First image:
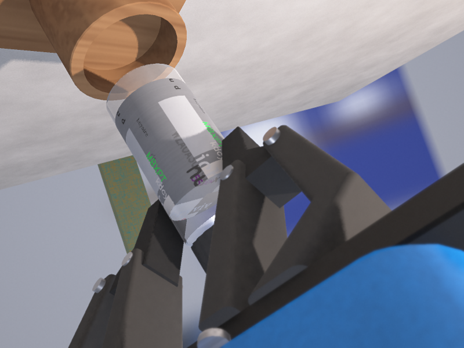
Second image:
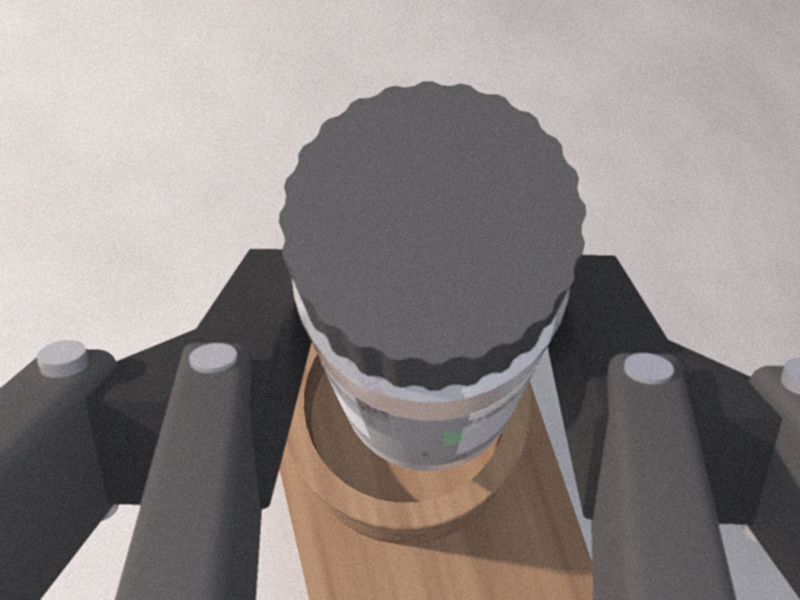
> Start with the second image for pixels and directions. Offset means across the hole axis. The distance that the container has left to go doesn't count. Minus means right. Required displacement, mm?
4.3 mm

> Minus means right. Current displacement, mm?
-4.3 mm

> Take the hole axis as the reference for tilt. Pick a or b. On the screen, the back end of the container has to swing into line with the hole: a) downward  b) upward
b

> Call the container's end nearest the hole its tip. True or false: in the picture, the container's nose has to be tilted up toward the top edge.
False

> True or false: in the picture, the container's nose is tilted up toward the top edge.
True

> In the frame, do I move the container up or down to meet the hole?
up
